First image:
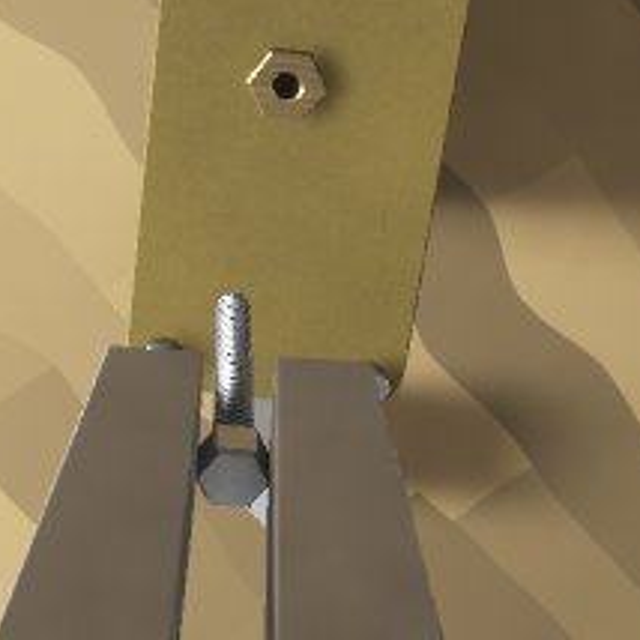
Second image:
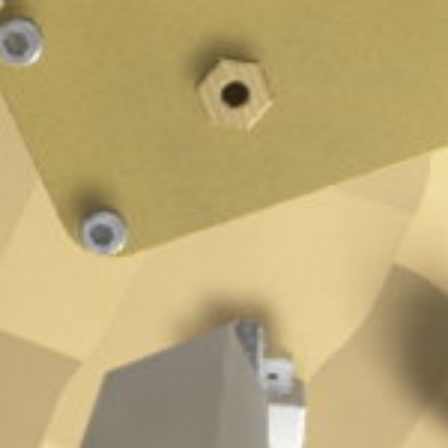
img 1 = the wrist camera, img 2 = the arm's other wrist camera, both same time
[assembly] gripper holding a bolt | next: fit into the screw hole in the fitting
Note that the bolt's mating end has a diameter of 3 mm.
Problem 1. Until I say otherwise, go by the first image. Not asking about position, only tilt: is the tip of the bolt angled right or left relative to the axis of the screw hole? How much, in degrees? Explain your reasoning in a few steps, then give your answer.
Tip at (233, 306)
10 mm back along its center line: (233, 388)
If it were straight, that would be at (227, 387)
The difference has a component of 5.8 px right
At about 13.19 px/mm, that's 5.8 / 13.19 = 0.4 mm
Its tail end leans asin(0.4 / 10) = 2° that way, so its tip points left
Answer: Left, 2 degrees
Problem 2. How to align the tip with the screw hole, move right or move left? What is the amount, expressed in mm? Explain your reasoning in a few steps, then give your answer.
Tip at (233, 306), screw hole at (286, 87)
Gap along the axis ≈ 47.4 mm
Pushed straight in, it lands at (250, 84)
Its miss has a component of 36.6 px left
Scale that way ≈ 7.59 px/mm
Offset = 36.6 / 7.59 = 4.8 mm
Answer: Right, 4.8 mm
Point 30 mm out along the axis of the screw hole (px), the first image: (288, 204)
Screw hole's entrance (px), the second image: (234, 95)
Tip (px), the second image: (247, 333)
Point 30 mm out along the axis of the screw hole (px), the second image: (229, 196)
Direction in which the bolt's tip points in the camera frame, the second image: [0.03, -0.18, 0.98]
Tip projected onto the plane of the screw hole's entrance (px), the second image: (248, 126)
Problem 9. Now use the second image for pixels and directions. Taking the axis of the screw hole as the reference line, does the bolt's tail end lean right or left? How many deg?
Hard to tell from this view: probably between 25 degrees left and 15 degrees right. A closer look or another angle would help.
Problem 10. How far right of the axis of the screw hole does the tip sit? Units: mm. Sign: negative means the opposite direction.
+2.1
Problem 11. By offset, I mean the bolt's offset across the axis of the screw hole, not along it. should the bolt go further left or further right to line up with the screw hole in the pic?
further left
